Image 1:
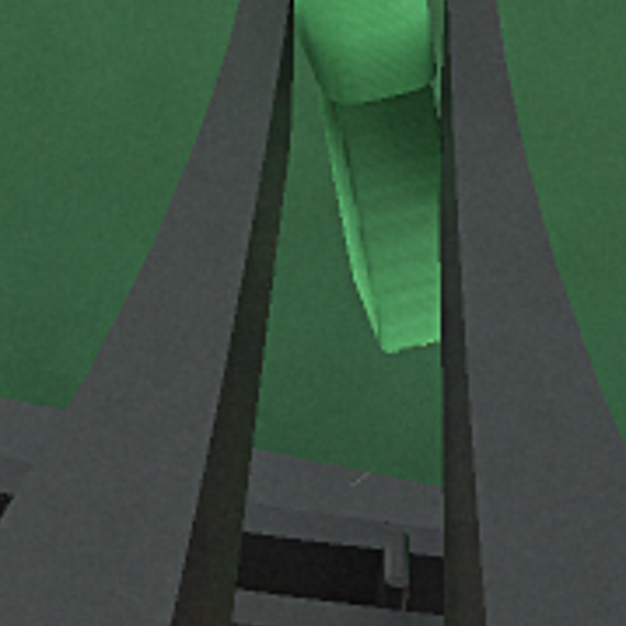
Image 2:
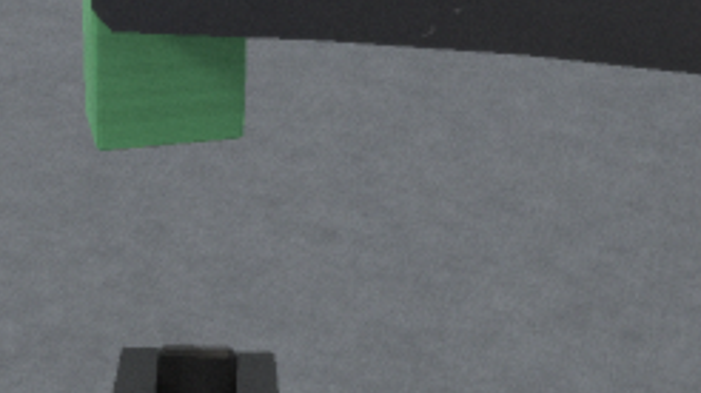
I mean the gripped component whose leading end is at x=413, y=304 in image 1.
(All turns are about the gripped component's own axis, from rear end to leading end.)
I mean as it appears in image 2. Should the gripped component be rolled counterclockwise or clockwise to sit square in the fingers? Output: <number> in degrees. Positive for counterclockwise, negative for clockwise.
-12.6
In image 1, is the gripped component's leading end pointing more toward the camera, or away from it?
Away
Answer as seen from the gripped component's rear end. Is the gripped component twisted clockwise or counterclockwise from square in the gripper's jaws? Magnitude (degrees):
Counterclockwise, 12.6°
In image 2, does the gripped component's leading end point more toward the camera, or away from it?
Away
